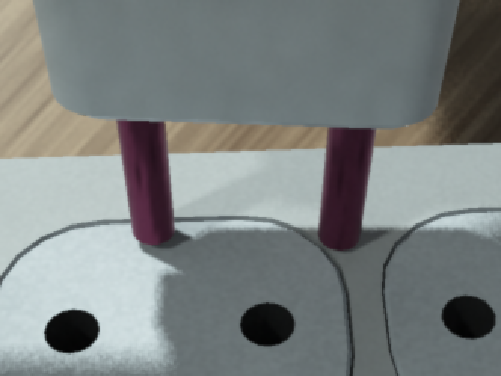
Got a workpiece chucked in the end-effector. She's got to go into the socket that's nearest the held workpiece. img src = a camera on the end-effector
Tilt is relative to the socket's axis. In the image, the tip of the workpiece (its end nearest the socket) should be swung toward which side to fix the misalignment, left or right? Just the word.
right
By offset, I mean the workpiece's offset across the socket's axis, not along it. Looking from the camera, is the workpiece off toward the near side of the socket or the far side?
Far side
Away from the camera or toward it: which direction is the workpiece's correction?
Toward the camera.
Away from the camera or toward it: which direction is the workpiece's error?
Away from the camera.
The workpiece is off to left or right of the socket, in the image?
Right
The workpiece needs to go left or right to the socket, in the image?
Left
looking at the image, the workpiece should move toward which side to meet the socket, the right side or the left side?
the left side
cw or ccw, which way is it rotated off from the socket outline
cw
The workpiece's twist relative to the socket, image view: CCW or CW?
CW
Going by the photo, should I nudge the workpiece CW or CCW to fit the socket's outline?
Nudge it 3° CCW.
